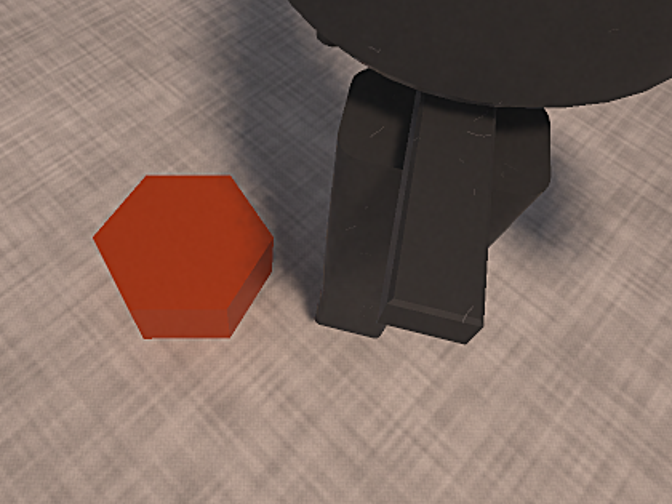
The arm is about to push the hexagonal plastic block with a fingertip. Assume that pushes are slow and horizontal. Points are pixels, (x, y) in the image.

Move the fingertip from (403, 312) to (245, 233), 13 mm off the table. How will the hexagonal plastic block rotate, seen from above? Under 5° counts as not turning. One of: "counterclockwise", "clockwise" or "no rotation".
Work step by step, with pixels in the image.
In the image, it goes mostly left.
The center of mass is at (187, 255).
The push's line passes above the center of mass.
Pushing left, above the center of mass, turns it counterclockwise.
Answer: counterclockwise
